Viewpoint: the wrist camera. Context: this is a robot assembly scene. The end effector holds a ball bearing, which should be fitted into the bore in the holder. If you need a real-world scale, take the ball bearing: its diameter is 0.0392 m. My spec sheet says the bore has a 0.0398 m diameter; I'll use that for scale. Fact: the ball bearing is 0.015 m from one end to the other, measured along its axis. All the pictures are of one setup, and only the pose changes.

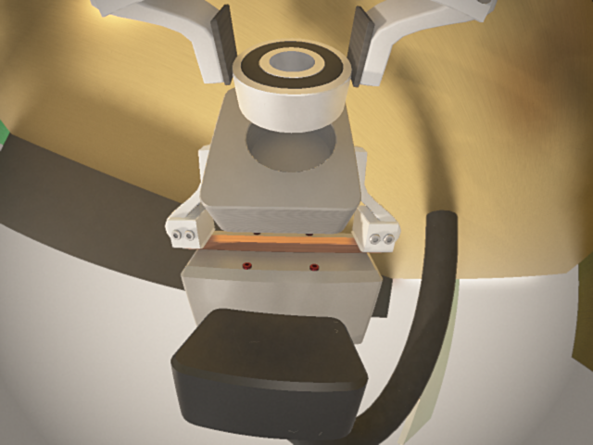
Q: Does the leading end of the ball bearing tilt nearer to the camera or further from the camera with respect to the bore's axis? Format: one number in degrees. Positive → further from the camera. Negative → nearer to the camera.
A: 0
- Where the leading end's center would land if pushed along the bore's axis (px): (291, 134)

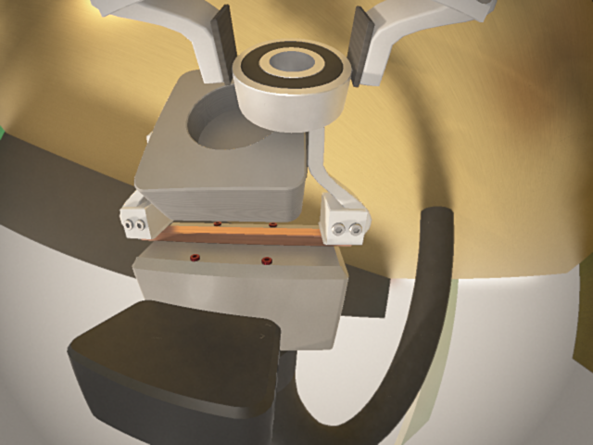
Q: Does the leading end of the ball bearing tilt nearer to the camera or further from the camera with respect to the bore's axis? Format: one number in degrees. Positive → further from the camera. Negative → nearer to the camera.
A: 0
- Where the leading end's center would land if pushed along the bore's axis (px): (291, 109)

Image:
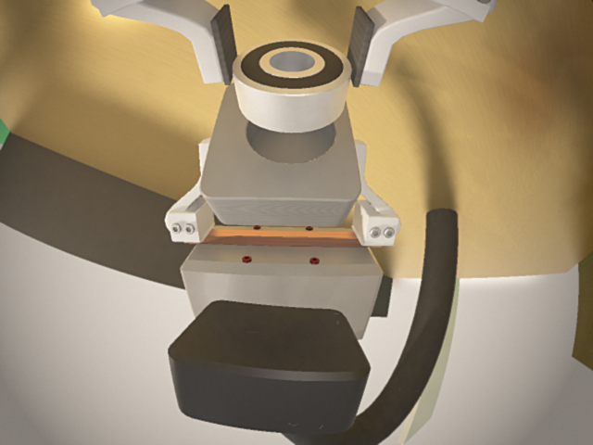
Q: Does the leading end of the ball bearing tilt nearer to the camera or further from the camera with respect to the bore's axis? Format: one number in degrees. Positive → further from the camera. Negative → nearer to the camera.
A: 0
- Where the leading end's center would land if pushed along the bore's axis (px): (291, 131)

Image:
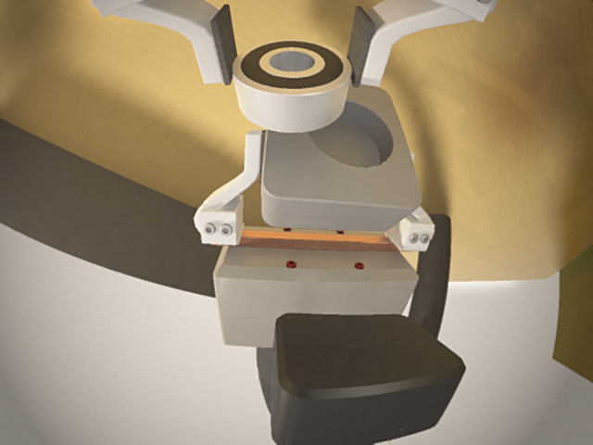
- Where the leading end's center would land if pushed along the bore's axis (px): (288, 120)

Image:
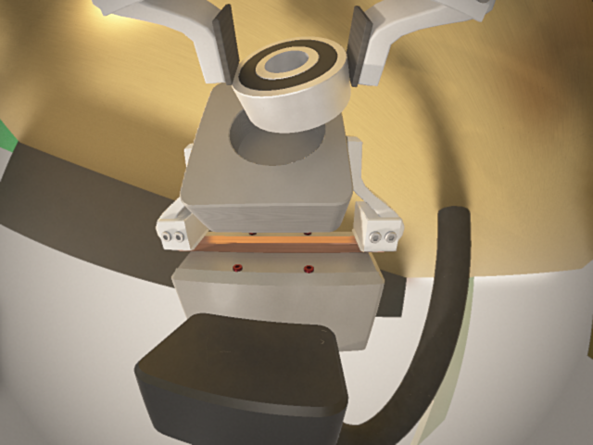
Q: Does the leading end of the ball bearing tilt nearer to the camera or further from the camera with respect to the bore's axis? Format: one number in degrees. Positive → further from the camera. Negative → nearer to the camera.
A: -1
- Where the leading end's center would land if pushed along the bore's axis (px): (298, 121)

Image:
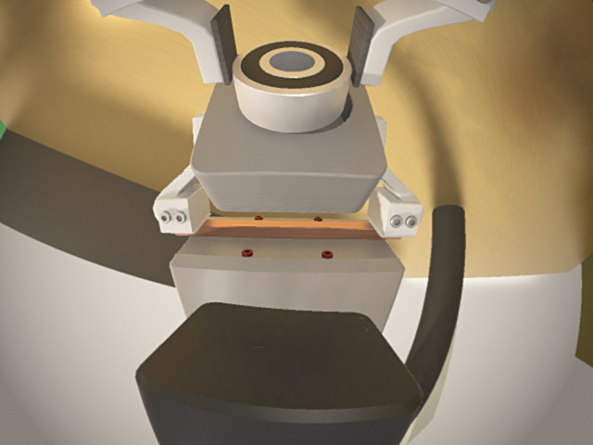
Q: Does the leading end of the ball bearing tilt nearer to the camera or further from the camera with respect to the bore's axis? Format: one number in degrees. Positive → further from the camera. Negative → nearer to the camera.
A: 0
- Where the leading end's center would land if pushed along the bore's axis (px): (291, 98)

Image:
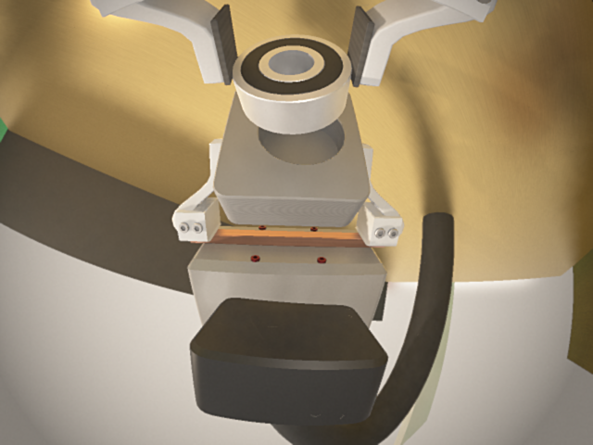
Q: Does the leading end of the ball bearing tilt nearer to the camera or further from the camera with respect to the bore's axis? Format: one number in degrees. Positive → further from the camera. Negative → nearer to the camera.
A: 7
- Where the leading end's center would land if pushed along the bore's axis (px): (291, 135)

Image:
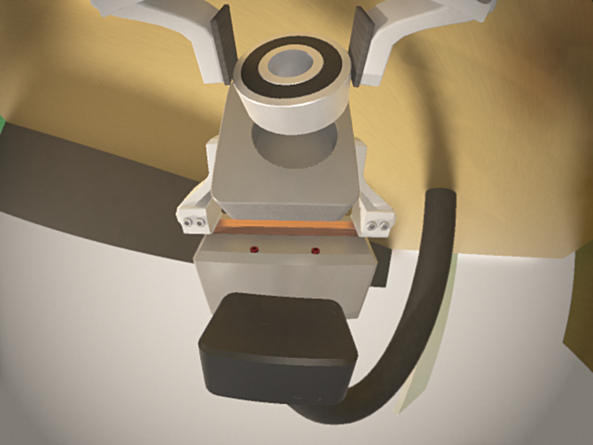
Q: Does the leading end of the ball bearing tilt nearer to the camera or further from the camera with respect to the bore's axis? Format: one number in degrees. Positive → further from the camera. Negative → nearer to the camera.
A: 2
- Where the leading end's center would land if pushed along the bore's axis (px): (294, 129)
